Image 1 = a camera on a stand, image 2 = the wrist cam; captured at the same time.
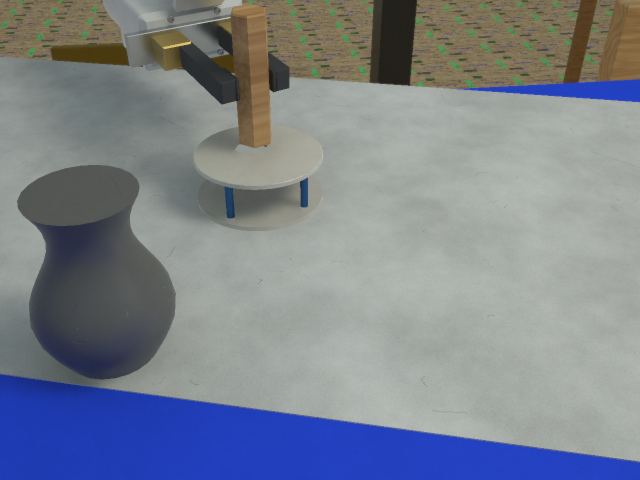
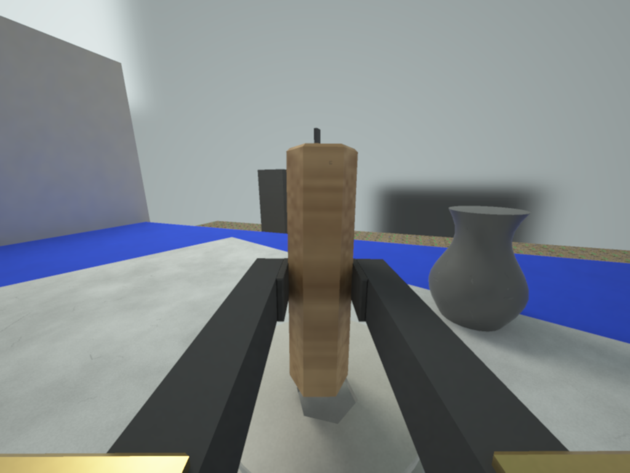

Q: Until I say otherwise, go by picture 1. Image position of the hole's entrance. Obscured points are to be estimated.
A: [250, 146]
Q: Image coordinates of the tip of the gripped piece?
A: [255, 140]
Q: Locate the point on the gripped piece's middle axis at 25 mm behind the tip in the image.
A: [253, 105]
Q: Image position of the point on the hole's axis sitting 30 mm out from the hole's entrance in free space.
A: [247, 103]
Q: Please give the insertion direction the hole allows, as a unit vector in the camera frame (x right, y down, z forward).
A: [-0.01, 0.82, 0.57]
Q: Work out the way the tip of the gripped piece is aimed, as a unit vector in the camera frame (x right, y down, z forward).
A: [-0.01, 0.80, 0.60]
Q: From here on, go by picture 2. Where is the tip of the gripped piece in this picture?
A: [318, 376]
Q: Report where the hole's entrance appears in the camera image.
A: [326, 393]
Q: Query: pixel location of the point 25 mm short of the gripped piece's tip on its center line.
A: [319, 318]
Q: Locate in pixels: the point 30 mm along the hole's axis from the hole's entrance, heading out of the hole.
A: [326, 324]
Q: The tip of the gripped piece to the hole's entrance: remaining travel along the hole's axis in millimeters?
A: 5 mm
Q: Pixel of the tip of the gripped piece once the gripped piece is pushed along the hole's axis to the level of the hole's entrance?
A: [318, 387]
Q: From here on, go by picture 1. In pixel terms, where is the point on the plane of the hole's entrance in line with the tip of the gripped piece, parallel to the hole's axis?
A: [256, 147]
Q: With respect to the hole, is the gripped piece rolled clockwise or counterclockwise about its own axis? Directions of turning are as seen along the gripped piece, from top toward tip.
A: Counterclockwise
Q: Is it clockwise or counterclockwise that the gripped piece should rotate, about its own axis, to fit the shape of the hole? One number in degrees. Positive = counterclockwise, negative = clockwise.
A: -14
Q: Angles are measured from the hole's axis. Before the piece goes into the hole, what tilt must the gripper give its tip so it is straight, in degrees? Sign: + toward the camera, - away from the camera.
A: +2°
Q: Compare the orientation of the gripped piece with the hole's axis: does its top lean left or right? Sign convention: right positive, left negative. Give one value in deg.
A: 0
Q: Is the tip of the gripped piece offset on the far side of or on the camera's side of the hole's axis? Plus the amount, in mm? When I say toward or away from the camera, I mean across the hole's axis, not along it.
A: 2 mm to the camera's side
